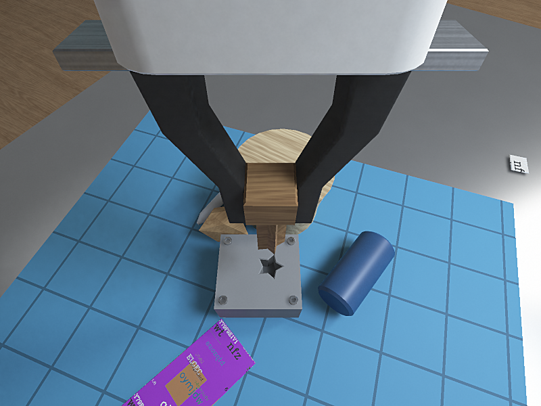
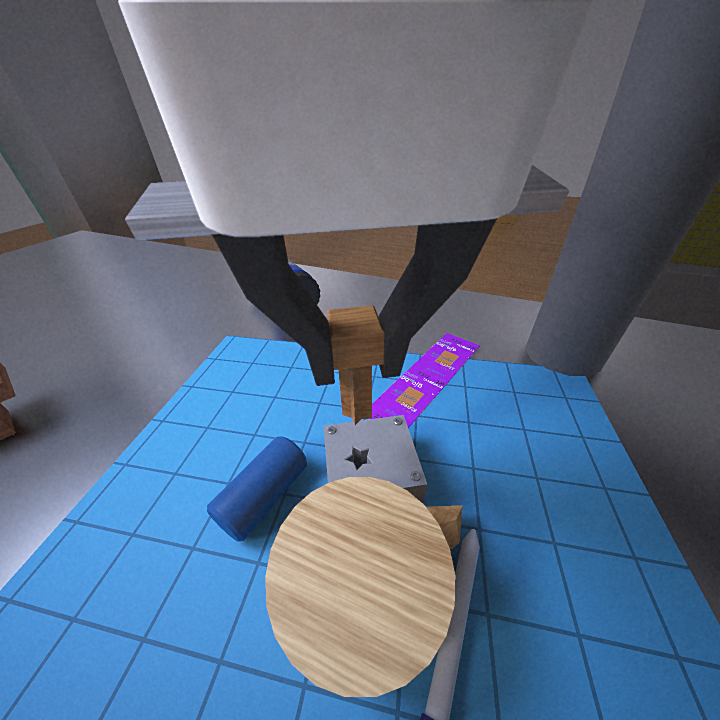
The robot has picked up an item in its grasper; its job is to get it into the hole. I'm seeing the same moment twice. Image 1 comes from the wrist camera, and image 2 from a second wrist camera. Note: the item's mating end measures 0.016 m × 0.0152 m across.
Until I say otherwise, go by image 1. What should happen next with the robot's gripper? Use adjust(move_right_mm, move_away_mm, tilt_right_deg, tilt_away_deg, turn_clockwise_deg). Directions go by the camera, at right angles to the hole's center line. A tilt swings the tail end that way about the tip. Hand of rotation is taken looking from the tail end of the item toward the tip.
adjust(0.0, -0.1, 0, 0, 0)
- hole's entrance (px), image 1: (269, 266)
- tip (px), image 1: (270, 241)
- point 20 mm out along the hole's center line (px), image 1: (269, 255)
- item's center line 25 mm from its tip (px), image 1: (270, 221)
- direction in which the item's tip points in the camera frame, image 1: [0.00, 0.52, 0.86]
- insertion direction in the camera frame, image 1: [0.00, 0.51, 0.86]
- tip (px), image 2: (357, 413)
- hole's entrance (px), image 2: (359, 457)
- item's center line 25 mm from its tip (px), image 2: (356, 379)
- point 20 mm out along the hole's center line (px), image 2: (358, 437)
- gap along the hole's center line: 4.15 cm
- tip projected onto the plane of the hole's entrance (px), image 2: (359, 457)
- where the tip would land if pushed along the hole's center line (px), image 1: (269, 266)
